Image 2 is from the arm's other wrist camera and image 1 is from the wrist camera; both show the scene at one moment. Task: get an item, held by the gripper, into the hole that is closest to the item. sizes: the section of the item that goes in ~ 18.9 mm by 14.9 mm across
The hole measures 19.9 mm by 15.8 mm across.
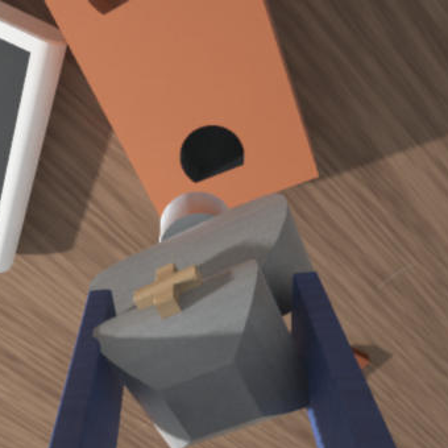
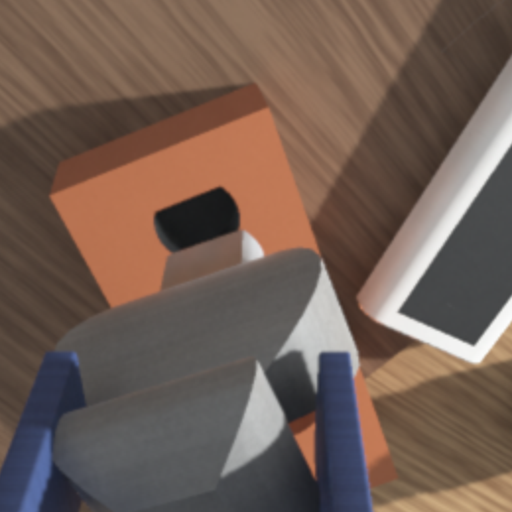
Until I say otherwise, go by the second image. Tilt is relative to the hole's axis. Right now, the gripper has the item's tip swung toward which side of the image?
Right
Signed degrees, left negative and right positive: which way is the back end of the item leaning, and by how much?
-7.9°
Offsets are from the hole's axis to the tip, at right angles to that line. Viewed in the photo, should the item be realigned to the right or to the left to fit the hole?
Left
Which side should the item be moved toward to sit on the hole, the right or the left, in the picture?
left
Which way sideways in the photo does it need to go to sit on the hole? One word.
left
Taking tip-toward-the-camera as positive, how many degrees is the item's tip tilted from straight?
3.9 degrees
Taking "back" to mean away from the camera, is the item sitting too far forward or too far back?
too far forward
